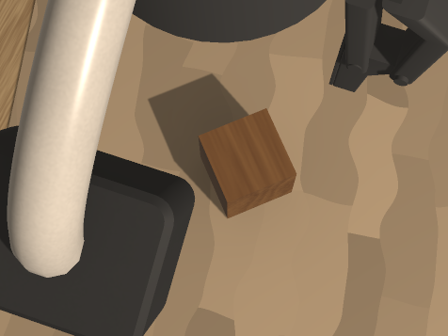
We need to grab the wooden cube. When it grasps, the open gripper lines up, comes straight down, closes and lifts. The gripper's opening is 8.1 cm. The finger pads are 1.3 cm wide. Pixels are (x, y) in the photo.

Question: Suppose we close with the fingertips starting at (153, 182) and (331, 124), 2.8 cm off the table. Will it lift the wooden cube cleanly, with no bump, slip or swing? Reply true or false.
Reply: true
